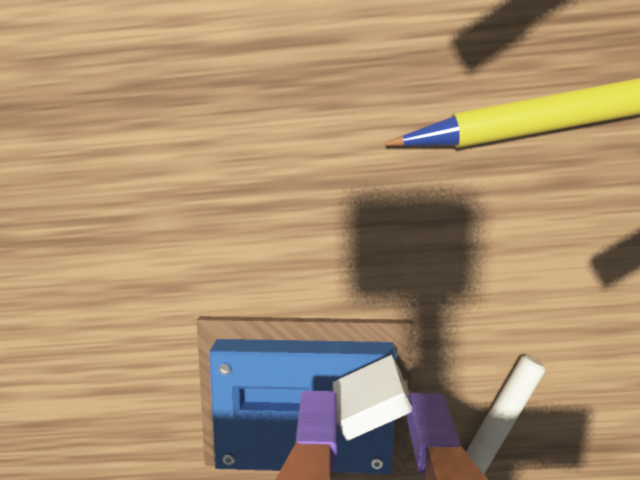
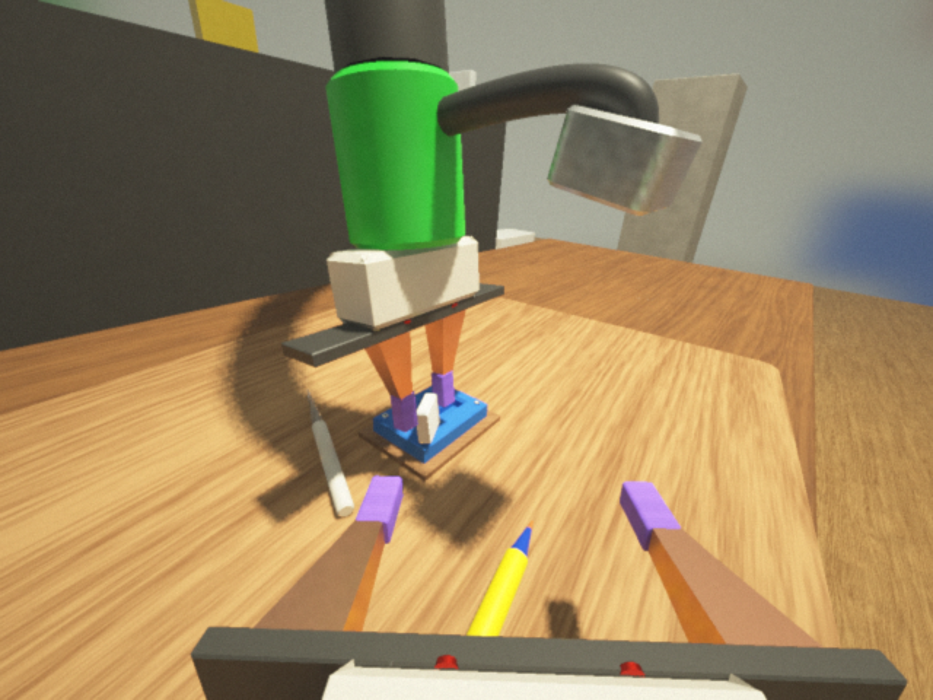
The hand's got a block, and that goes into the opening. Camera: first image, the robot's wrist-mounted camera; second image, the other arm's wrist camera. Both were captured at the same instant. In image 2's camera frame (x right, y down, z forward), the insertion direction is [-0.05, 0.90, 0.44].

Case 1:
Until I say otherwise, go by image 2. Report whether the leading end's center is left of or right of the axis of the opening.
Left

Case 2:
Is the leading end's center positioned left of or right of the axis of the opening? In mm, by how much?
Left, 11.1 mm

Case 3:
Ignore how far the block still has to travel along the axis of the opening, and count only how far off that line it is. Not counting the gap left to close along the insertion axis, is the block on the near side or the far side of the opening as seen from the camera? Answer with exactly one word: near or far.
near

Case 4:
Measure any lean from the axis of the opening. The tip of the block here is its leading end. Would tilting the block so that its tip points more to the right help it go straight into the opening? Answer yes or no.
no

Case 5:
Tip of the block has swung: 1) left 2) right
2

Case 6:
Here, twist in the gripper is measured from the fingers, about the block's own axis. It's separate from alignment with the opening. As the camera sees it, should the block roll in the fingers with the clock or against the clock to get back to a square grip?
with the clock

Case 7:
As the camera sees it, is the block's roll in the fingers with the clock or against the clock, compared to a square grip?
against the clock

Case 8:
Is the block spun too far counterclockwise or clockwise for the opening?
Counterclockwise

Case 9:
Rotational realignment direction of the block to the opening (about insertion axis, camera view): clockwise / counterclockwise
clockwise

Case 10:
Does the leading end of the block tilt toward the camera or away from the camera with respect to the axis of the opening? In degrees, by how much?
Toward, 1 degree

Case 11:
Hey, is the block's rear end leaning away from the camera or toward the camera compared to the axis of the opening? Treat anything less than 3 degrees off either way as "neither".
neither
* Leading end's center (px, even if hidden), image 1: (366, 375)
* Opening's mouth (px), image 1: (271, 403)
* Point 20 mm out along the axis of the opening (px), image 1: (261, 441)
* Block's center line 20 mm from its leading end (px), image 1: (375, 417)
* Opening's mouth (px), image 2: (448, 405)
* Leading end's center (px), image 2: (429, 432)
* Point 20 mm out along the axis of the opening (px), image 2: (449, 380)
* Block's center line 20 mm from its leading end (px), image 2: (426, 404)
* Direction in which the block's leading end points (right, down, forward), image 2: [0.06, 0.90, 0.43]
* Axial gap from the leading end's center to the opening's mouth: 2.9 mm
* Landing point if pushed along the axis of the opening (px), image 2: (429, 436)
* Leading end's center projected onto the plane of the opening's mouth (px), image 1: (365, 370)

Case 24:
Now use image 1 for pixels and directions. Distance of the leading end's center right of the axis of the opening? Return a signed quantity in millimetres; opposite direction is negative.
30.8

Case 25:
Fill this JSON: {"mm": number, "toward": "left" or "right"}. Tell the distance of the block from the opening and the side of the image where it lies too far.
{"mm": 30.8, "toward": "right"}
